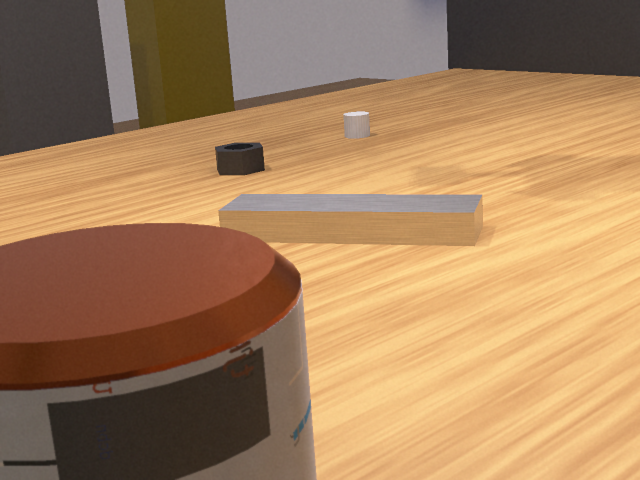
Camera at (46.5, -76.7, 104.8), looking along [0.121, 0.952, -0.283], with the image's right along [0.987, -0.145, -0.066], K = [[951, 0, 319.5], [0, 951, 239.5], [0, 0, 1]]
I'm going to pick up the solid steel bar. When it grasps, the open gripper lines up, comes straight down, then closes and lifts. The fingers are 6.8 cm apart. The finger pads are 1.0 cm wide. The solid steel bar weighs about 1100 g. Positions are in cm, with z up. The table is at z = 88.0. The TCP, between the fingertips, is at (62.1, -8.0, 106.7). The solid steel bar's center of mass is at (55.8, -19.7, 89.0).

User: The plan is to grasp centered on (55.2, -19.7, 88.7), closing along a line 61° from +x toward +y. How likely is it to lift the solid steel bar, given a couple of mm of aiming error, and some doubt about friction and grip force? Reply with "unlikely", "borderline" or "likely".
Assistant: likely
